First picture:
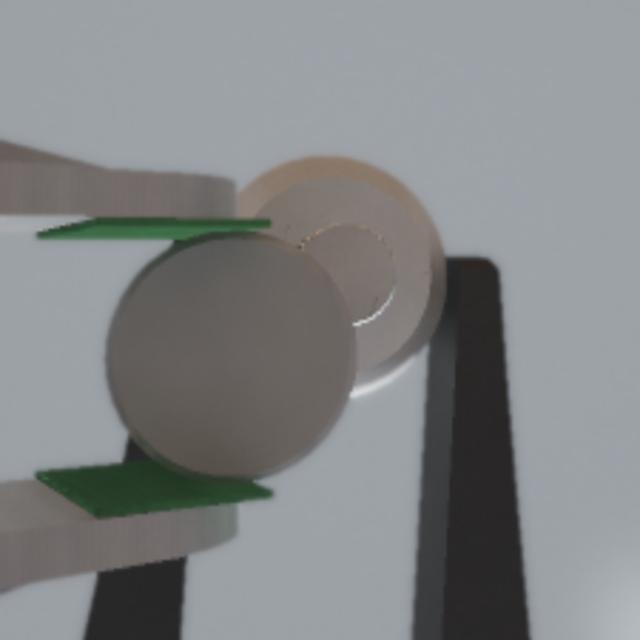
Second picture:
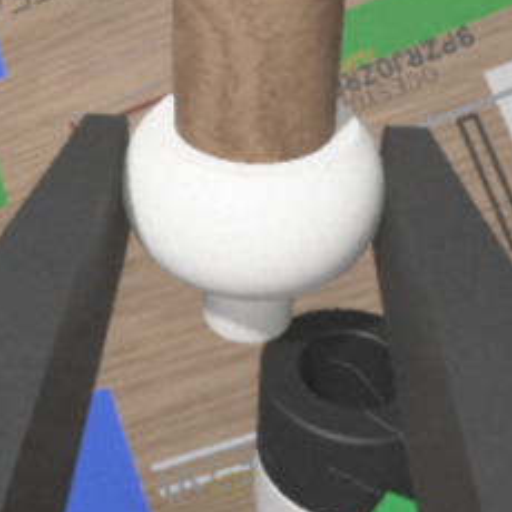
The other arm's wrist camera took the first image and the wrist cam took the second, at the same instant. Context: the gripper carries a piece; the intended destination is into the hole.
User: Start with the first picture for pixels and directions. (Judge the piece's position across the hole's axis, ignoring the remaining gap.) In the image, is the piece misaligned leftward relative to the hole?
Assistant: No
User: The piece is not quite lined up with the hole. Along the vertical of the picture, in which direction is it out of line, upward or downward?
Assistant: Upward
